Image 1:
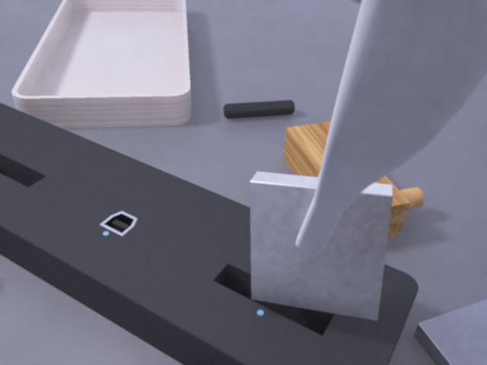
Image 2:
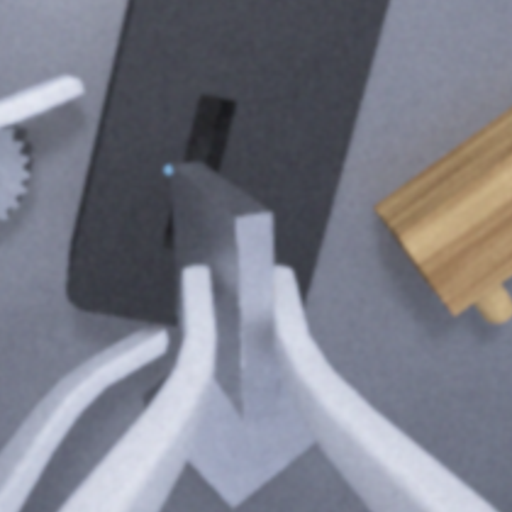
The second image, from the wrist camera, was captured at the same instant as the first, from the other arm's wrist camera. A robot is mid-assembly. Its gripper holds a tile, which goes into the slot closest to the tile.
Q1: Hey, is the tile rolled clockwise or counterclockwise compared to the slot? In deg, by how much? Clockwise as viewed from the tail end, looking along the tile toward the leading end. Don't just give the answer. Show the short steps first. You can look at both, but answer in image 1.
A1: Across its leading end, its midline runs from [254, 292] to [377, 313]
Matched to the slot, that would run from [260, 284] to [375, 323]
So it's rolled about 15° counterclockwise
Final answer: Counterclockwise, 15°

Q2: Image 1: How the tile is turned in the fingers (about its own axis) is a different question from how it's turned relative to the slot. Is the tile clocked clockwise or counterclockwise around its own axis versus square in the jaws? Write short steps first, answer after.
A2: Across its leading end, its midline runs from [254, 292] to [377, 313]
Square in the fingers, that would run from [255, 291] to [377, 315]
So it's rolled about 2° counterclockwise
Final answer: Counterclockwise

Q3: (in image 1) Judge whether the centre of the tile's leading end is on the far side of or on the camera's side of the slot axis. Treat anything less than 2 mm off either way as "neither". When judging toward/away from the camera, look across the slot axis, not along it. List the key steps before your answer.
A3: Image 1: leading end at [314, 302], slot at [271, 297]
Image 2: leading end at [188, 242], slot at [199, 175]
Let g be the gap along the axis, d the offset away from image 1's camera, and s the offset to the right in image 1
s ≈ 12.7 mm
In image 1 it looks 0.0 mm out along the axis: 0.64 g + 0.77 d - 0.05 s = 0.0
In image 2 it looks -7.4 mm across the axis (right is positive): 0.97 d - 0.23 s = -7.4
Solving: g = 6.5 mm, d = -4.6 mm
Final answer: Camera's side

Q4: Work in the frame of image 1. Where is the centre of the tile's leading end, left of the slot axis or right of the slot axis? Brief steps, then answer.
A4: Leading end at [314, 302], slot at [271, 297]
Gap along the axis ≈ 6.6 mm
Pushed straight in, it lands at [311, 316]
Its miss has a component of 42.0 px right
Scale that way ≈ 3.32 px/mm
Offset = 42.0 / 3.32 = 12.7 mm
Final answer: Right

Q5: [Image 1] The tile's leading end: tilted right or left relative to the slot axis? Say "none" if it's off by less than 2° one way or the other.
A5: Right

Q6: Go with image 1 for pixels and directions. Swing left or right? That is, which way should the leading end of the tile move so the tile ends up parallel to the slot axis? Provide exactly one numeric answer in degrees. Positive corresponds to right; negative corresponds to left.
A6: -6

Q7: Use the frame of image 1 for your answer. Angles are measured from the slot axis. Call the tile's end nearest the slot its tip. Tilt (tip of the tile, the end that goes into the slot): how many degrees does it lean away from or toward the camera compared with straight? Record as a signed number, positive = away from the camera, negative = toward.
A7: -12°

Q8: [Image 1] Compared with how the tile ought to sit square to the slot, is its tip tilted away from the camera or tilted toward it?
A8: Toward it
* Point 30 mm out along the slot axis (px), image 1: [280, 225]
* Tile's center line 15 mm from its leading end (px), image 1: [316, 259]
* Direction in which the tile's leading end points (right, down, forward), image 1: [0.02, 0.91, 0.42]
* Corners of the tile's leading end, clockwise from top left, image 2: [170, 164], [199, 161], [205, 318], [177, 323]
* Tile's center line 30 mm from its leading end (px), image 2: [239, 297]
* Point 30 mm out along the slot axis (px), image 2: [221, 235]
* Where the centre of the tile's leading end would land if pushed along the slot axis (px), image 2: [185, 229]

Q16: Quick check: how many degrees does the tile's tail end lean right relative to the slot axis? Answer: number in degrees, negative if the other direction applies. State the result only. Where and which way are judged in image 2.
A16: 13

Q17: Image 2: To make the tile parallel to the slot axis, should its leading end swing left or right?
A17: Right
